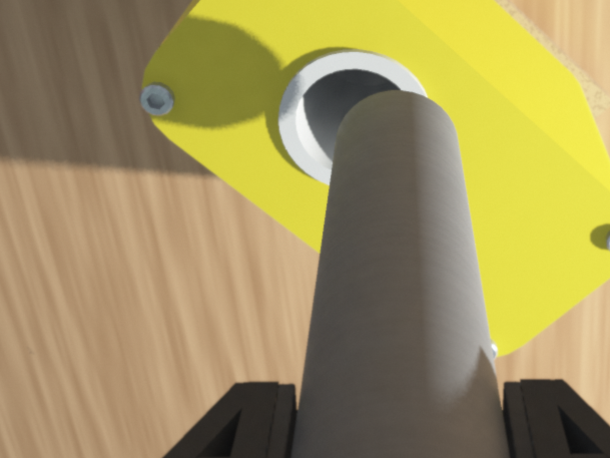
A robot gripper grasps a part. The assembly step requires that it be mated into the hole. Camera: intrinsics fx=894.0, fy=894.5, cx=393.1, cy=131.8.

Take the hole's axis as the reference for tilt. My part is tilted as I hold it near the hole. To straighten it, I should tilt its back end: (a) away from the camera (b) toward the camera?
a

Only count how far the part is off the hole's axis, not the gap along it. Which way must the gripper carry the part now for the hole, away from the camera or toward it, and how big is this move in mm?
Away from the camera, 3.3 mm.

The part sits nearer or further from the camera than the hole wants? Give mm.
Nearer, 3.3 mm.

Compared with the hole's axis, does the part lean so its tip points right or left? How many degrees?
1° left
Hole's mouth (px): (355, 123)
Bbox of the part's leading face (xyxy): [348, 97, 445, 186]
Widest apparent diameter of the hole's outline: 119 px
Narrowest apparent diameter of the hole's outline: 106 px
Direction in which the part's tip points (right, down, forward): [0.00, -0.40, 0.91]
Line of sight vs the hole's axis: 26°
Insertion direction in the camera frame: [0.03, -0.45, 0.89]
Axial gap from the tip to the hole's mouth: 12.2 mm
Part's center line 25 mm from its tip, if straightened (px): (392, 224)
